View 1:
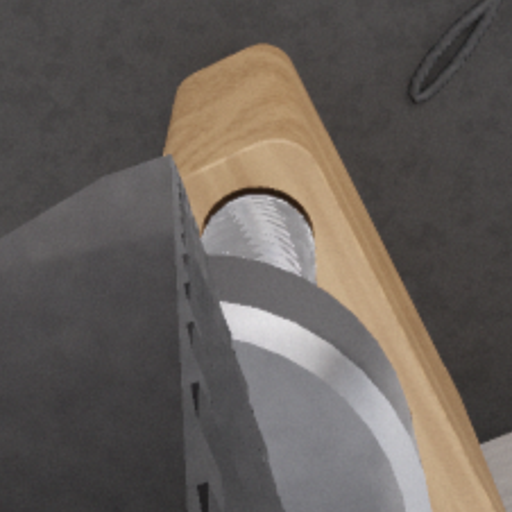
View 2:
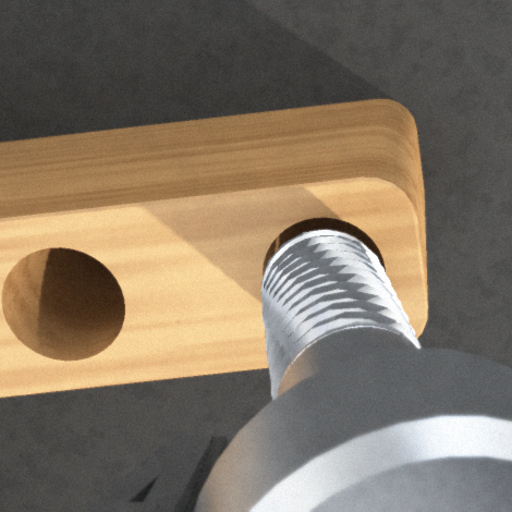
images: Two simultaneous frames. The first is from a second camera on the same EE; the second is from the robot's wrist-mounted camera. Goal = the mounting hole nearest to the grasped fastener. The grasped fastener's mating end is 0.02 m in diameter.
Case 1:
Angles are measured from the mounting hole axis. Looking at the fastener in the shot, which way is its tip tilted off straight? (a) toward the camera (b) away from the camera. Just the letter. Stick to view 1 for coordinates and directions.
b
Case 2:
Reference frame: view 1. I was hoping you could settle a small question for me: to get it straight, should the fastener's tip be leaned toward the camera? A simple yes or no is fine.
Yes
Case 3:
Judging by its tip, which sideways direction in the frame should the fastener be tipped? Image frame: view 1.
Left
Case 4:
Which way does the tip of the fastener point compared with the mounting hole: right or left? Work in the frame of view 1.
Right
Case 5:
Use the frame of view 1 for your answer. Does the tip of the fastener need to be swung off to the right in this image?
No.
